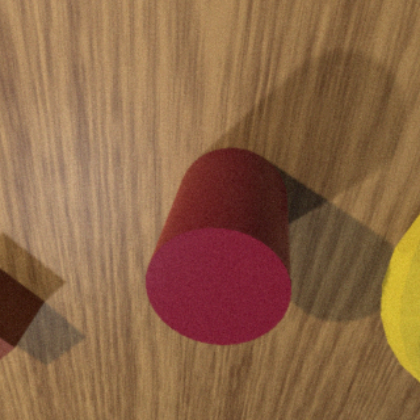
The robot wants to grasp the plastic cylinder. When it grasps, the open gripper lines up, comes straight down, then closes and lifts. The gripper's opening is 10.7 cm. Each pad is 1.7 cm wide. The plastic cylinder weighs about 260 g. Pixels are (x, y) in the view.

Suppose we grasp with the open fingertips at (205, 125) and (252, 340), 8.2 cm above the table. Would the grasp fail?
No.
